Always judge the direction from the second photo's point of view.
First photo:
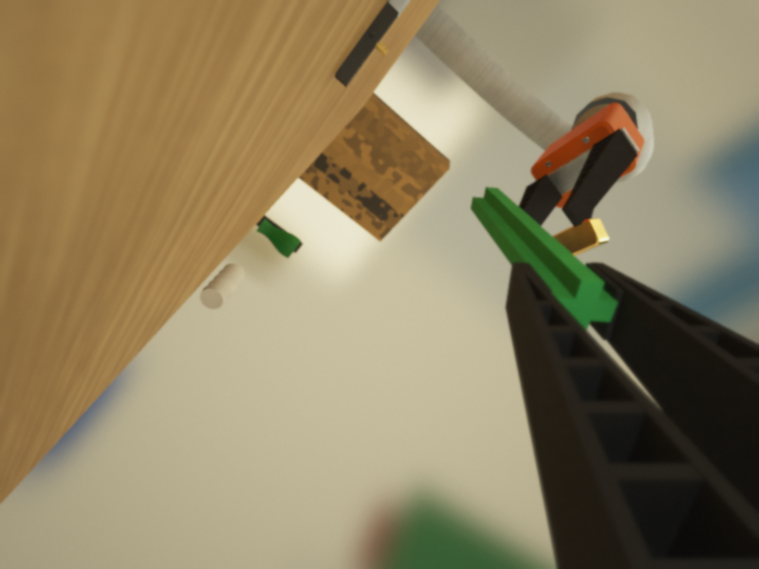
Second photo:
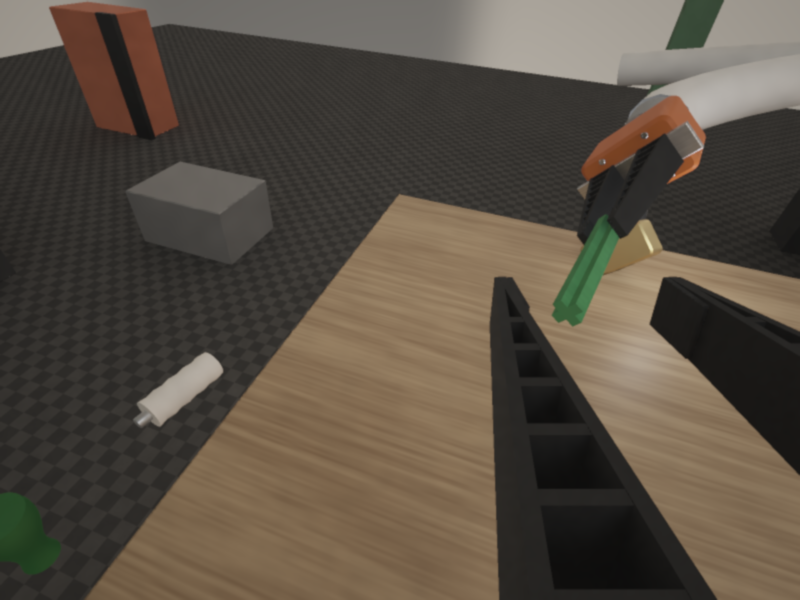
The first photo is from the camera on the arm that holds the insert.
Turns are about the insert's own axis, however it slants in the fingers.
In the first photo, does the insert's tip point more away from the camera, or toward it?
away
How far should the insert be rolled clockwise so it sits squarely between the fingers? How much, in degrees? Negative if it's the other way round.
5.0
